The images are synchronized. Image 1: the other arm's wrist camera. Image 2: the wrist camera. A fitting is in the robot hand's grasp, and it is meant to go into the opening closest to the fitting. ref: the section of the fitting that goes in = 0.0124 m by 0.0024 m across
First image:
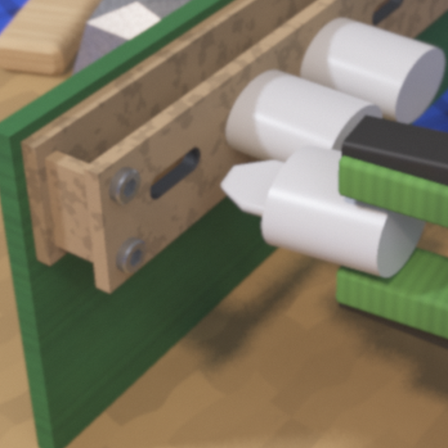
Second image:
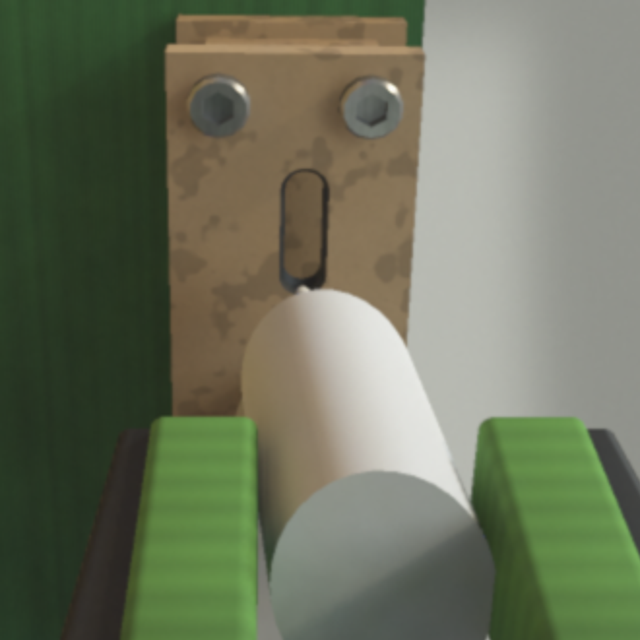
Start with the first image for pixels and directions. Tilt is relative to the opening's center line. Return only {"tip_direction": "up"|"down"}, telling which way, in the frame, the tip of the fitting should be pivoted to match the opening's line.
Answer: {"tip_direction": "up"}
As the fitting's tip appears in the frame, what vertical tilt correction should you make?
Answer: Tip tilted up
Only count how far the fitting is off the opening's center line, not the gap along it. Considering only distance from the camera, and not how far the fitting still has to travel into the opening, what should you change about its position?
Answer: Move it closer to the camera
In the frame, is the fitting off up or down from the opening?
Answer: up
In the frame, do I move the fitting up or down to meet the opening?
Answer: down
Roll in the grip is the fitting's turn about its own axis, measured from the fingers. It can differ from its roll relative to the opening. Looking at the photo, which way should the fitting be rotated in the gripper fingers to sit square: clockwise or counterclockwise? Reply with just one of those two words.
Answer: clockwise
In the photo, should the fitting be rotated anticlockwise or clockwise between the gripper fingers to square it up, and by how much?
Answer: It should be rotated 14.4° clockwise between the fingers.
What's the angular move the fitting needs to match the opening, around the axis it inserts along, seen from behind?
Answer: 15.2 degrees clockwise
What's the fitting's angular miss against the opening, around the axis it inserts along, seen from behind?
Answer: 15.2 degrees counterclockwise
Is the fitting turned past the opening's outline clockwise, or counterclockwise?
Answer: counterclockwise
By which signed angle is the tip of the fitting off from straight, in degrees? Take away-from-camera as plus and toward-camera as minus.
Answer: +2.5°
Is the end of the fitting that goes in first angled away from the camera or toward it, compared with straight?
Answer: away
